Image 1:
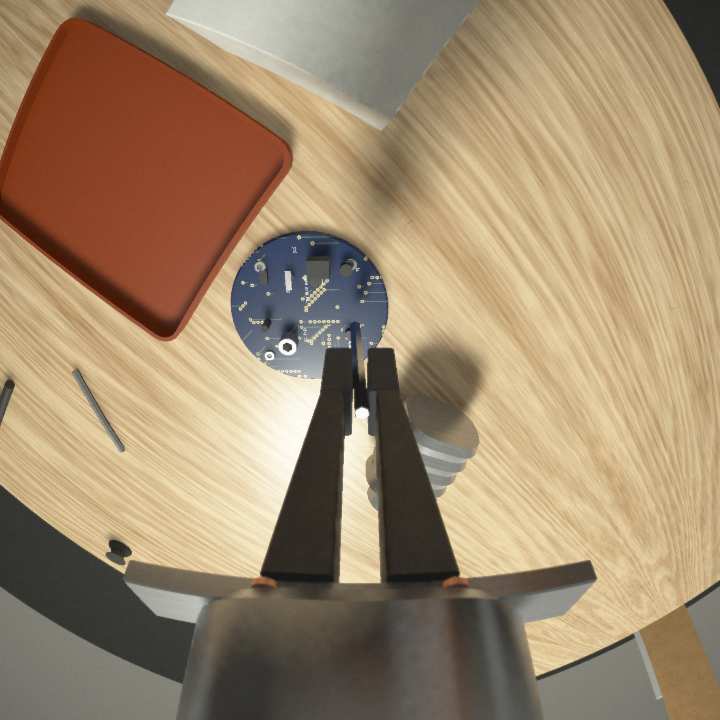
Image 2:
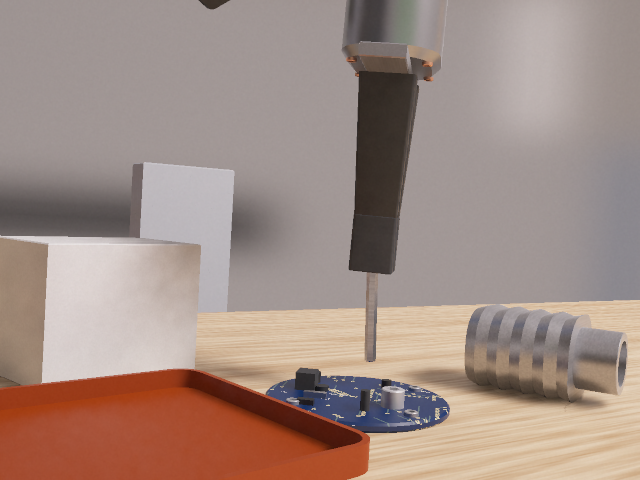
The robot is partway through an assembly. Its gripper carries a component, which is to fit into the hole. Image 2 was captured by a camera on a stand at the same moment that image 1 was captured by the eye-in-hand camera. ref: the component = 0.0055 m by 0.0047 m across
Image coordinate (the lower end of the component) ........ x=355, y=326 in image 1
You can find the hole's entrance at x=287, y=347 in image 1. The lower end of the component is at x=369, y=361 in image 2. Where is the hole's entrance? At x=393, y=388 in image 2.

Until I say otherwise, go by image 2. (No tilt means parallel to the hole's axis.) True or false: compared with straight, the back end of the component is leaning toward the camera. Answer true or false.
false
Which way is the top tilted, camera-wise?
Away from the camera.
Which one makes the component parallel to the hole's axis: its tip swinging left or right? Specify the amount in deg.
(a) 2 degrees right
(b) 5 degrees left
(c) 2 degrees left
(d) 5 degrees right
c
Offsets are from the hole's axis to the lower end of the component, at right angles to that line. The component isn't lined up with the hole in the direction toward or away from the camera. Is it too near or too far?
Too far
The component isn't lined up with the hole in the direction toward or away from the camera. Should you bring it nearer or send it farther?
Nearer
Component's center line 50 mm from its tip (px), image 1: x=359, y=379
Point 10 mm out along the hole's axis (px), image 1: x=284, y=356
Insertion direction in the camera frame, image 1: [0.00, -0.50, 0.87]
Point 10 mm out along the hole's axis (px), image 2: x=394, y=365
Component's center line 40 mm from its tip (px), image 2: x=372, y=277
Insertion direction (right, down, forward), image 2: [-0.06, 1.00, 0.03]
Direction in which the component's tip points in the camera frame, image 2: [-0.03, 1.00, -0.02]
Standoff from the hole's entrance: 3.9 mm
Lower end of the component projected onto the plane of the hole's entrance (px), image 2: x=369, y=369
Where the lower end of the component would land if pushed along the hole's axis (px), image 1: x=355, y=322
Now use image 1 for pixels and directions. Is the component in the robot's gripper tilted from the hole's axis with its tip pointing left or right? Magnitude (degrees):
Left, 2 degrees
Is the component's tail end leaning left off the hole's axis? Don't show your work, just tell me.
No
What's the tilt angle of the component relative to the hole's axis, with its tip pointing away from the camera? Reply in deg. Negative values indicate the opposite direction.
2
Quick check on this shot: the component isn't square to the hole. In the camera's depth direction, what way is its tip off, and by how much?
Away from the camera, 2°
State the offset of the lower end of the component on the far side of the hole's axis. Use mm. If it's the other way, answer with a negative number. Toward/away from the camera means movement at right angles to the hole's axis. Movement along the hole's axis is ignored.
-20.8
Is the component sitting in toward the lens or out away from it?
in
